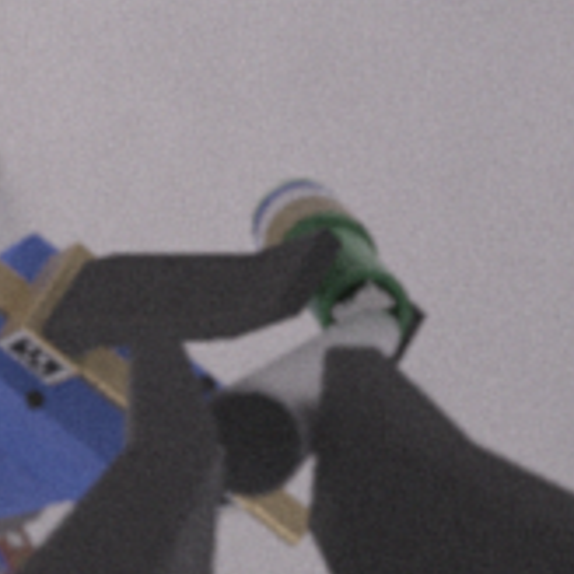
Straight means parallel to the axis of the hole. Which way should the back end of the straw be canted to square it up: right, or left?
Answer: It should be canted right.
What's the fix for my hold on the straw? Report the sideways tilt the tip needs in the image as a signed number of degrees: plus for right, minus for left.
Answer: -17°
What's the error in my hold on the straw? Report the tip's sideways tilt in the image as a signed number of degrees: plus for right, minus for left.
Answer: 17°
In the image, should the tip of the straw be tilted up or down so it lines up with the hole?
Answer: up
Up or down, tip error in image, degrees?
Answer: Down 13°
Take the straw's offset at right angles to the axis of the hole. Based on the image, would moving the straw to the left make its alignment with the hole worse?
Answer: Yes
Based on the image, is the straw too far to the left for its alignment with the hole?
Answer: Yes
